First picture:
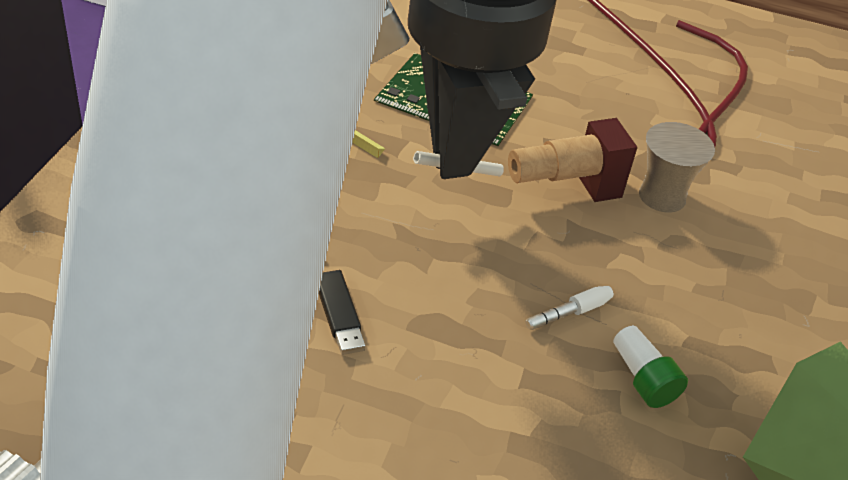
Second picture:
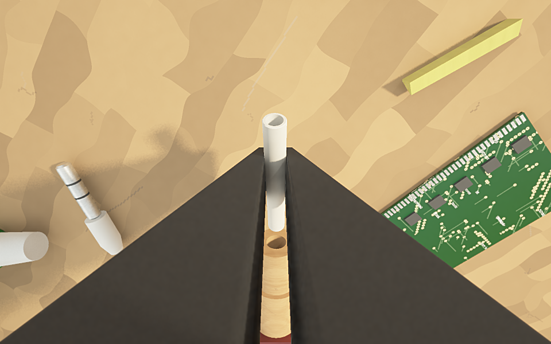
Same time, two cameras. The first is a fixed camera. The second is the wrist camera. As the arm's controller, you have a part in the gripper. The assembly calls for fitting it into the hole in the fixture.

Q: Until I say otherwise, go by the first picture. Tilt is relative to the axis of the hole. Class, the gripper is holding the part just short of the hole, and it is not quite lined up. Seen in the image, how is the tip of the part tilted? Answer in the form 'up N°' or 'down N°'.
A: down 14°

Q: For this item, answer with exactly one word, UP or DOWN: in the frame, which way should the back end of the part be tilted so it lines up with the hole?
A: DOWN

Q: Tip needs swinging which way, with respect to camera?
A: Toward the camera.

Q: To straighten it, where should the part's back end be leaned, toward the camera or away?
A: It should be leaned away from the camera.

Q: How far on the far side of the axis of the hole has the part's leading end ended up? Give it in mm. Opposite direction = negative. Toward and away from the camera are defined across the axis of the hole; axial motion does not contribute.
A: 0.9

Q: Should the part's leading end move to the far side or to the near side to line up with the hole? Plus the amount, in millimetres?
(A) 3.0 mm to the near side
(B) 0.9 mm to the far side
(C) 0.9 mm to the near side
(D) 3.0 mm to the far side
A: C
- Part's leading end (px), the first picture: (500, 170)
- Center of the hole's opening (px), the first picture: (514, 166)
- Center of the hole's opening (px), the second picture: (276, 241)
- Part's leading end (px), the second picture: (276, 224)
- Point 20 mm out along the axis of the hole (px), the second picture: (276, 203)
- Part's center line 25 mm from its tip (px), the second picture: (275, 187)
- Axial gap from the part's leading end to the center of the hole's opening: 8.5 mm
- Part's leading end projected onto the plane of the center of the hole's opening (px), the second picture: (276, 239)
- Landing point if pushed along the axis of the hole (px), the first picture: (514, 168)
